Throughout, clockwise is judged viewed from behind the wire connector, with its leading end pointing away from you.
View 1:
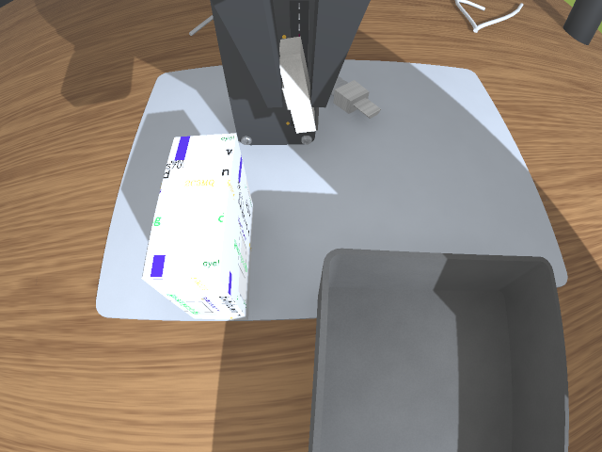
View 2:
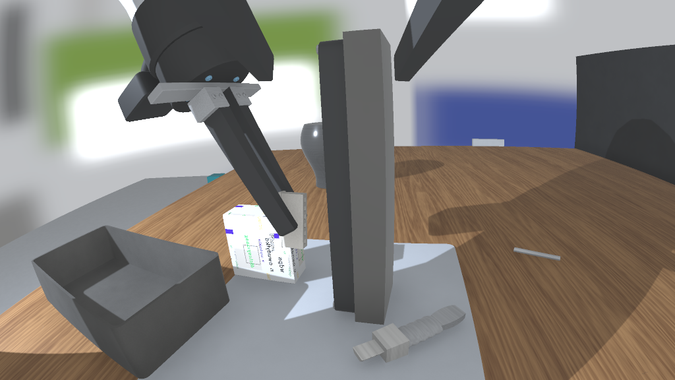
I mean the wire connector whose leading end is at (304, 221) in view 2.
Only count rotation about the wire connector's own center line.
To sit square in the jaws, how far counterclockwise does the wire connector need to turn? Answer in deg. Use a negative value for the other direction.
-10
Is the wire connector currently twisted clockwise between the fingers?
no
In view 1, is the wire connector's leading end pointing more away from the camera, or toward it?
away
